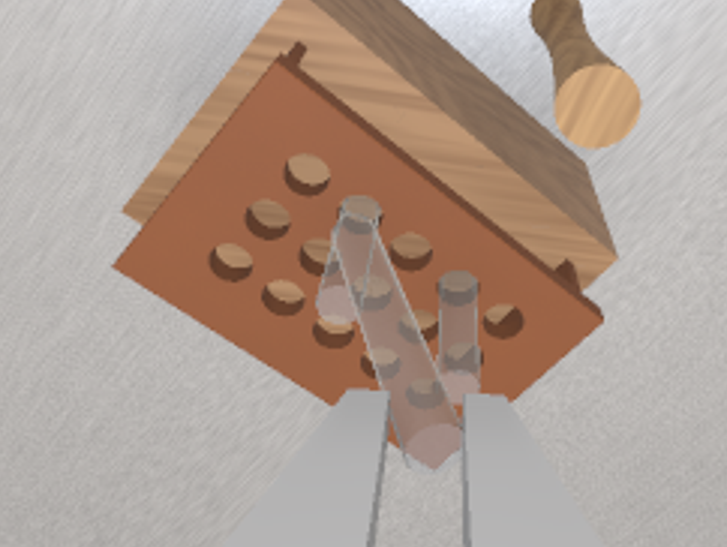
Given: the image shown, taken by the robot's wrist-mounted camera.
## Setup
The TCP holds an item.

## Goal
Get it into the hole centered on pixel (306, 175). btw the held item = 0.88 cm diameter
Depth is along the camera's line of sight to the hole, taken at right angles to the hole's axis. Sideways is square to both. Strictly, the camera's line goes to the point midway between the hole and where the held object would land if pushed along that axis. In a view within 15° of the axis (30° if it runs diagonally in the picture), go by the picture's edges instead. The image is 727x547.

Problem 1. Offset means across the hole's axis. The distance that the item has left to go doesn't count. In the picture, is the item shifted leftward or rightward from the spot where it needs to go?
It's shifted rightward.
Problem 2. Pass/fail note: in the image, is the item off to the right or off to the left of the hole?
Off to the right
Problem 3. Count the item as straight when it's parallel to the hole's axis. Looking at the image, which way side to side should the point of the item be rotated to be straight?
Right
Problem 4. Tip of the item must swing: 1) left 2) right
2
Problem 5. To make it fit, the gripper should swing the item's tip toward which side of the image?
Right
